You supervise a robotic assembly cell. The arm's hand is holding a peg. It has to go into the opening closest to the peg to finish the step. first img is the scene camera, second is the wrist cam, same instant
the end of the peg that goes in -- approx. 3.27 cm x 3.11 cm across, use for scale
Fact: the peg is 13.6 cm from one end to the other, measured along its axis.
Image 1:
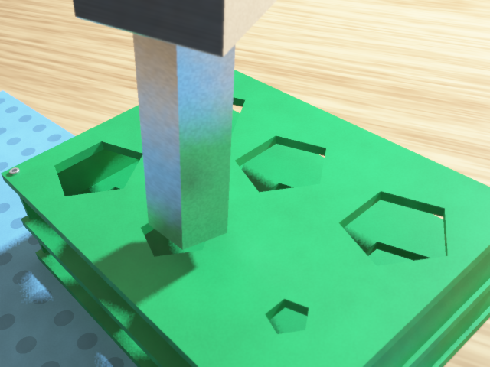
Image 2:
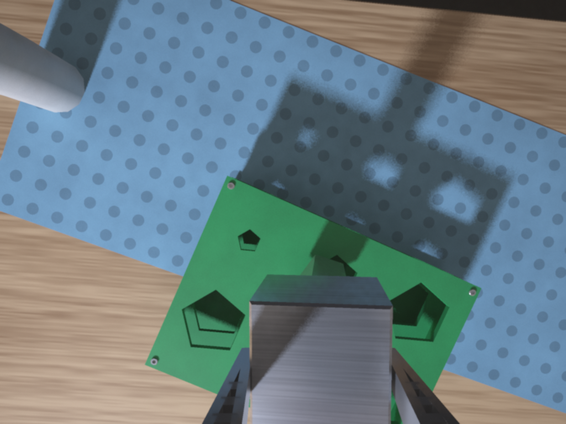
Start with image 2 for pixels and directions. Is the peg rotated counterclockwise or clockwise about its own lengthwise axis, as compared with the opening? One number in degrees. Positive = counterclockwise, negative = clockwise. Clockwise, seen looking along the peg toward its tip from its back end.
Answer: 24.0

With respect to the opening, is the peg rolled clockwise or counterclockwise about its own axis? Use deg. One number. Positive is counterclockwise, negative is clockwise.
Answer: 24.0

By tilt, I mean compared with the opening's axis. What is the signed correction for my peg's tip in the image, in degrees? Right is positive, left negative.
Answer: -8.5°

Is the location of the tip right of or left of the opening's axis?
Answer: left

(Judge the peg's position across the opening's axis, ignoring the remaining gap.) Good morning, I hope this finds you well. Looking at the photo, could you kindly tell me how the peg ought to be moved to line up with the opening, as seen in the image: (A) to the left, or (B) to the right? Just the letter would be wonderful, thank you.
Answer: B

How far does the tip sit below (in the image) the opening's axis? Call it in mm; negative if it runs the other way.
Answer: -3.5

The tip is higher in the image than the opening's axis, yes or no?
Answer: yes
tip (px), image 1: (189, 219)
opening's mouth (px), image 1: (177, 230)
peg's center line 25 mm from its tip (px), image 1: (189, 174)
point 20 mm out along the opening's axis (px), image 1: (170, 196)
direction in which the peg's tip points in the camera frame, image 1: [-0.05, 0.74, 0.67]
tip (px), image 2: (323, 277)
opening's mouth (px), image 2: (334, 278)
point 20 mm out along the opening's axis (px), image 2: (339, 285)
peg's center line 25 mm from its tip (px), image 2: (322, 287)
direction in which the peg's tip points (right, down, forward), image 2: [0.12, -0.07, 0.99]
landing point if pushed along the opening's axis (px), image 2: (320, 273)
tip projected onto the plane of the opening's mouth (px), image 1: (194, 241)

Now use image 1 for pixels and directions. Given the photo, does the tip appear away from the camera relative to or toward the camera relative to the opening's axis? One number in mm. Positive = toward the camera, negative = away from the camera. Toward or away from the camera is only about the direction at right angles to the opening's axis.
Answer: 8.9

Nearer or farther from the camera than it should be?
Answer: nearer

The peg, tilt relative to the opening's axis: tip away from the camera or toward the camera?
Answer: away

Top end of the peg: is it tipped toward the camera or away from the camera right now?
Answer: toward
